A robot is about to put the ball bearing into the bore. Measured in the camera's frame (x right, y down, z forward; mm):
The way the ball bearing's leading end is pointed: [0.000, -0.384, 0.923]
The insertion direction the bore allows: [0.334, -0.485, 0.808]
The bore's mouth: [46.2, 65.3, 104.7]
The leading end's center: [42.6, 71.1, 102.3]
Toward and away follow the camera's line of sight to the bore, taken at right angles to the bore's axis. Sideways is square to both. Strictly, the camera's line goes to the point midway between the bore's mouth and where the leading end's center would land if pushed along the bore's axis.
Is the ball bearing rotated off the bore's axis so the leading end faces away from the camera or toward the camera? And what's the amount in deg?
Away, 4.5 degrees
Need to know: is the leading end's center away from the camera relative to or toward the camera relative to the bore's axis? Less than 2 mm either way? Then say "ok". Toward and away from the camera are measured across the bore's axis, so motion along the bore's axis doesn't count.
Away
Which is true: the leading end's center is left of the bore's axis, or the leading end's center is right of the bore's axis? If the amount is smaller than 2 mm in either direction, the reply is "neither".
Left
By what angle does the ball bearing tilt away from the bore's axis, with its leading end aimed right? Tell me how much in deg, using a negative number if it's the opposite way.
-20.7
